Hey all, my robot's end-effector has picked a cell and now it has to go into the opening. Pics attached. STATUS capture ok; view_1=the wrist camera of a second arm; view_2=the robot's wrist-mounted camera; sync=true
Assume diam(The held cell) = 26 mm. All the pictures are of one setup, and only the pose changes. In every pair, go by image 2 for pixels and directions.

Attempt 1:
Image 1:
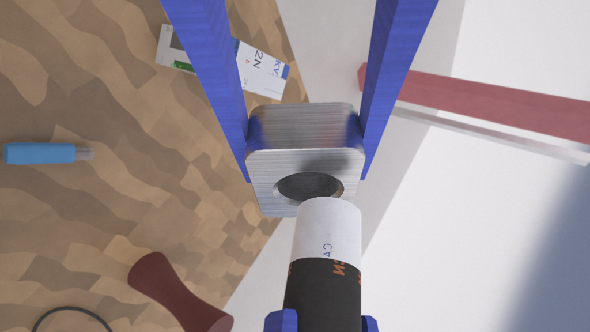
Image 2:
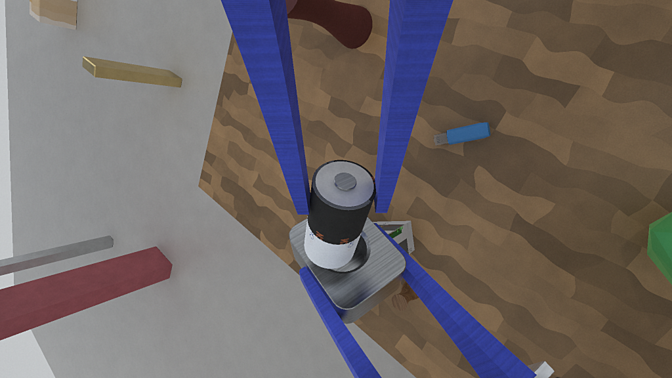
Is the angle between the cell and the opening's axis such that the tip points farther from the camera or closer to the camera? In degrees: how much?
0°
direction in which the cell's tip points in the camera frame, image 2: [-0.14, 0.63, 0.76]
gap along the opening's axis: 10.7 mm

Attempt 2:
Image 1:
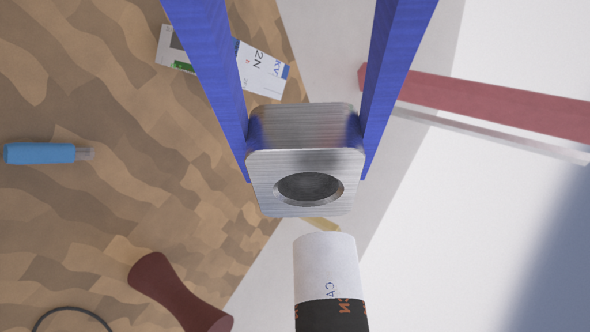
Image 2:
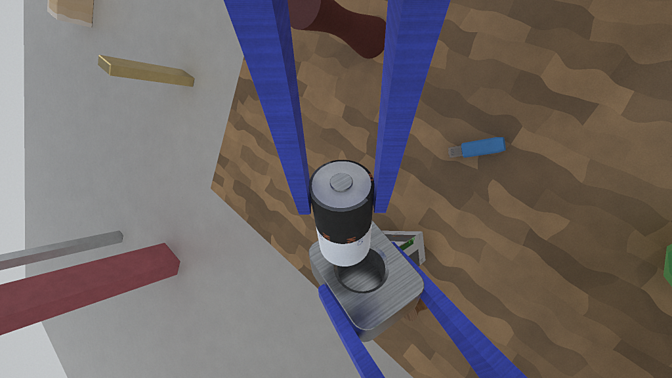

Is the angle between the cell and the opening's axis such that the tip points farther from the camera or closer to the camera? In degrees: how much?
2° farther
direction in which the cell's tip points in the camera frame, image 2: [0.04, 0.60, 0.80]
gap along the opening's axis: 20.0 mm

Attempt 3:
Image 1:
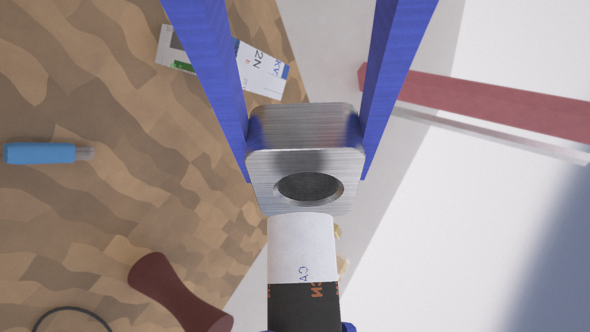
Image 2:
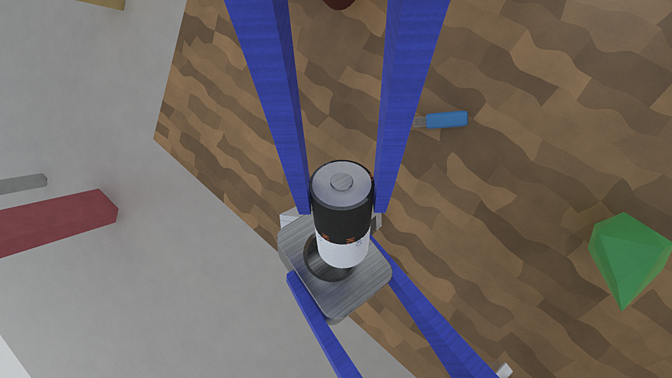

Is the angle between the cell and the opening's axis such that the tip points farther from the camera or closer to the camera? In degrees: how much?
6° closer
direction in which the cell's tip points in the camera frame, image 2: [0.02, 0.63, 0.78]
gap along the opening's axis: 13.6 mm

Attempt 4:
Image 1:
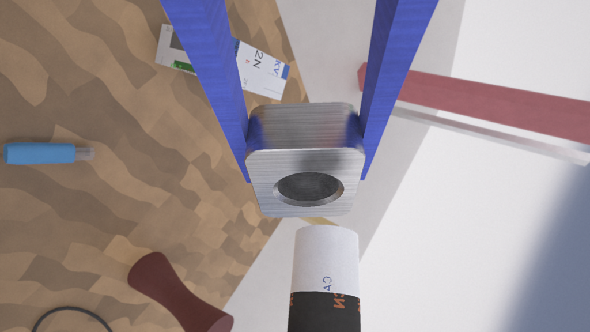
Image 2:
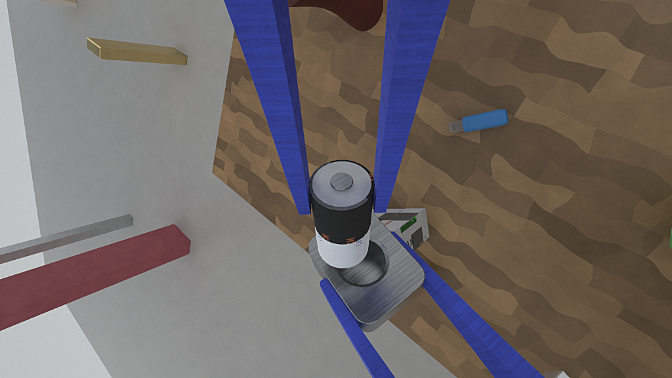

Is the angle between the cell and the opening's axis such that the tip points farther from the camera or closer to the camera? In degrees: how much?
5° closer
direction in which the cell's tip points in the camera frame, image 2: [0.02, 0.63, 0.78]
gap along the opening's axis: 17.4 mm

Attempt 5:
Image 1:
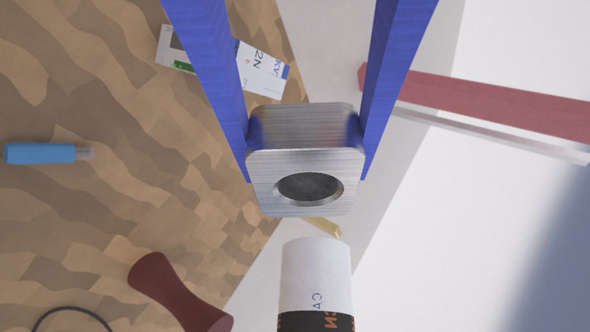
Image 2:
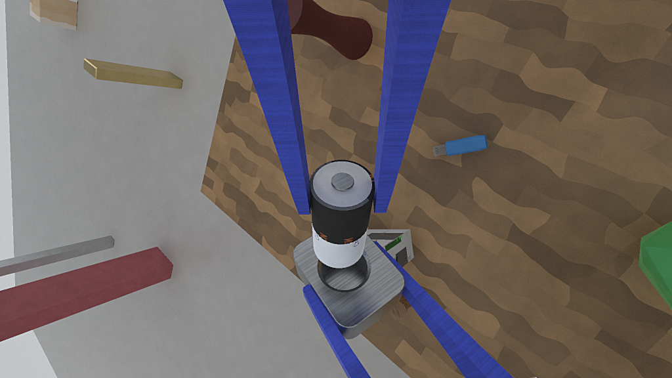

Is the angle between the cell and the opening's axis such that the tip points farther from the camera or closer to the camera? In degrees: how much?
0°
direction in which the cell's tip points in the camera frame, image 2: [-0.03, 0.63, 0.78]
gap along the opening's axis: 24.7 mm

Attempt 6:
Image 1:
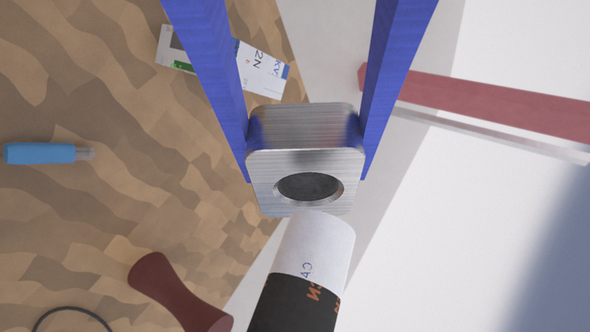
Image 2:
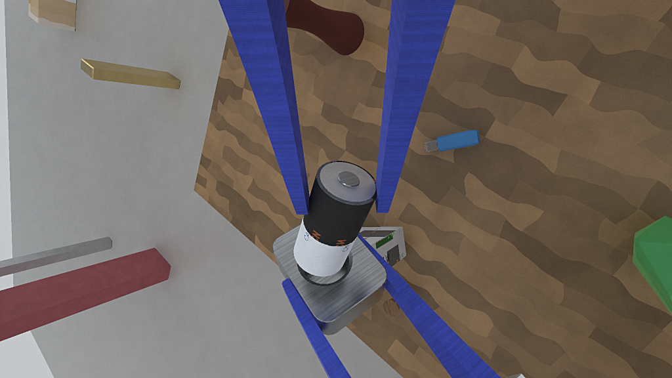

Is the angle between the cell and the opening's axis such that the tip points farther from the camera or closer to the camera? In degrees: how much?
7° closer
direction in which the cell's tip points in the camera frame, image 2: [-0.27, 0.72, 0.64]
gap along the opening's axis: 18.0 mm
